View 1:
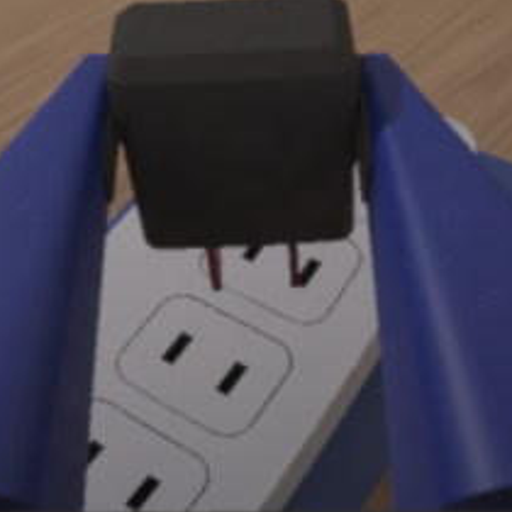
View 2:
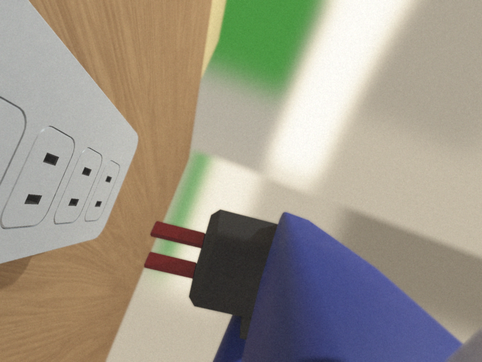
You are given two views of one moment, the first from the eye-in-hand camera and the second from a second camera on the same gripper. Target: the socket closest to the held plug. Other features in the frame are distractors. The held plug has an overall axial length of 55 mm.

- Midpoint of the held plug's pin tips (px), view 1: (255, 275)
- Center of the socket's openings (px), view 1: (204, 363)
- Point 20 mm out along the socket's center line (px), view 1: (200, 316)
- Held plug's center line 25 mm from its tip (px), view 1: (245, 180)
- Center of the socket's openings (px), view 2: (42, 179)
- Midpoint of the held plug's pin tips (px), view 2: (149, 244)
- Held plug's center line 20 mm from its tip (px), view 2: (210, 258)
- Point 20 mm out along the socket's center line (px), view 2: (108, 202)
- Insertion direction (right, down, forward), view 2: [-0.93, -0.34, -0.09]
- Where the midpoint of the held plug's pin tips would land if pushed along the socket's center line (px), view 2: (38, 206)
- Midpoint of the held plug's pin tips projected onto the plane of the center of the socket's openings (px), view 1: (254, 365)
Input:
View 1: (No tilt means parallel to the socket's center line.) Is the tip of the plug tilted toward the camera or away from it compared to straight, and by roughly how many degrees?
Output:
Toward the camera, 3°
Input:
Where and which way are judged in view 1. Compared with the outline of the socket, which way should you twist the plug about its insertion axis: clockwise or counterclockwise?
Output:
Twist it clockwise.
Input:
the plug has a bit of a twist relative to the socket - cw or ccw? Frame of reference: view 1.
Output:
ccw
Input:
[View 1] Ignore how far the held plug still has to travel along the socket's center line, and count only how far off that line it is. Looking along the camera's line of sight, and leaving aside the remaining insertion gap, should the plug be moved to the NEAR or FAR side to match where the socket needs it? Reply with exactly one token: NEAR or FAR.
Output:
FAR
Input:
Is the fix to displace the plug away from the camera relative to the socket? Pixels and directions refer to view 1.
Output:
Yes
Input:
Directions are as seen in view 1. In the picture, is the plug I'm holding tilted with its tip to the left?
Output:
No
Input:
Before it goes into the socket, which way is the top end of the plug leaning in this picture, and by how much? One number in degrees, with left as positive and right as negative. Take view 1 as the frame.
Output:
4°
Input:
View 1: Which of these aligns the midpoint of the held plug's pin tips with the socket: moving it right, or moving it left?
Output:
Left
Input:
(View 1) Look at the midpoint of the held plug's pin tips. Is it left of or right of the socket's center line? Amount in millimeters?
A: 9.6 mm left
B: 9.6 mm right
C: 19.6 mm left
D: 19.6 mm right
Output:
B
